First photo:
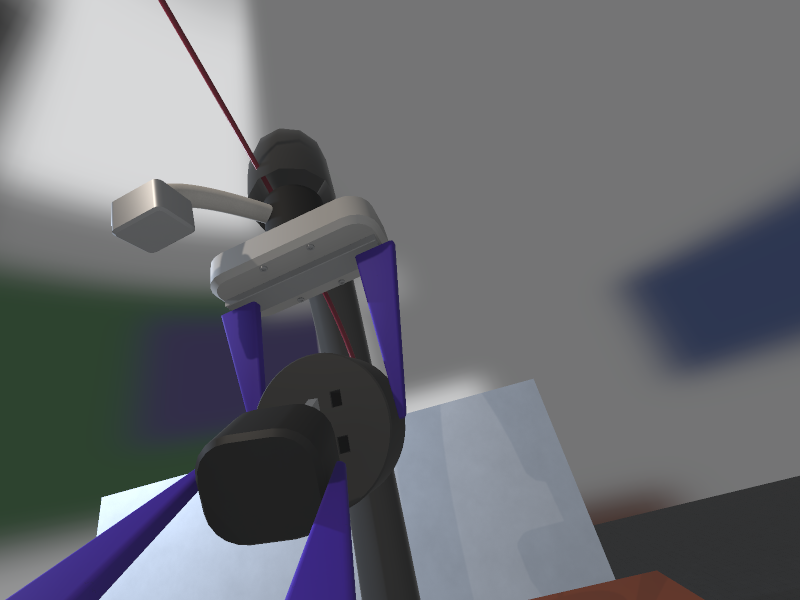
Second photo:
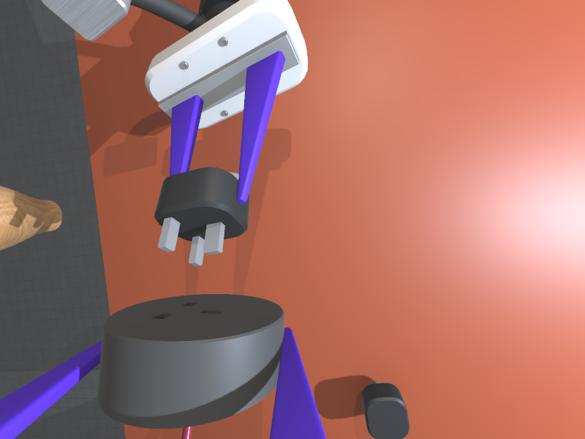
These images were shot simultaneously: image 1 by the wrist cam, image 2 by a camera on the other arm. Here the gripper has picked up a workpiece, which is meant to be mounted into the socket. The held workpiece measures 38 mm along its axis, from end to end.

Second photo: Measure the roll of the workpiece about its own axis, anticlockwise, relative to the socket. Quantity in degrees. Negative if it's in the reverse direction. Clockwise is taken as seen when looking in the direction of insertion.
-7
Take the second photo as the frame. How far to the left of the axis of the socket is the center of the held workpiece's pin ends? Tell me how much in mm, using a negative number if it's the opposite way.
1
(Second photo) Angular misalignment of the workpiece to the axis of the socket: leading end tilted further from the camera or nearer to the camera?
nearer
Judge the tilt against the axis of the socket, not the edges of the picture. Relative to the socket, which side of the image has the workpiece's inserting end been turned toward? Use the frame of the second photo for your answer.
Left
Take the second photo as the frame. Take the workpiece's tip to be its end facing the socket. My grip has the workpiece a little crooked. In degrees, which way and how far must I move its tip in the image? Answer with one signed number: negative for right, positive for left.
-5°
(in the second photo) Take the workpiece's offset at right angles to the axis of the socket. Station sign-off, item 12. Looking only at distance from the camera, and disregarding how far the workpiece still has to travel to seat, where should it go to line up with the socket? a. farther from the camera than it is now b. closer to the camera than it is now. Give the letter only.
b
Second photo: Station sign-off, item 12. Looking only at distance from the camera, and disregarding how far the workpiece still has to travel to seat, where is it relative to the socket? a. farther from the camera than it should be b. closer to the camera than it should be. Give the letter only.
a
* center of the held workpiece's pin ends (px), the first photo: [297, 433]
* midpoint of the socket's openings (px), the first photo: [322, 425]
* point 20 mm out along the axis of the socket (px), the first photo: [301, 429]
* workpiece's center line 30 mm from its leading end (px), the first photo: [269, 476]
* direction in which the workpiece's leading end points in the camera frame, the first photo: [0.03, -0.10, 0.99]
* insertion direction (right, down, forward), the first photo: [0.26, 0.25, 0.93]
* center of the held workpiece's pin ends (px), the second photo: [198, 254]
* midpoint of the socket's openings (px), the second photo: [196, 310]
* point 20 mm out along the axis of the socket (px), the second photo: [199, 267]
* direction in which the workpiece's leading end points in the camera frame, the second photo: [0.04, 0.87, -0.49]
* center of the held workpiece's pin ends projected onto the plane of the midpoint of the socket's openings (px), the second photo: [195, 309]
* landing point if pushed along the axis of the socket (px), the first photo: [325, 427]
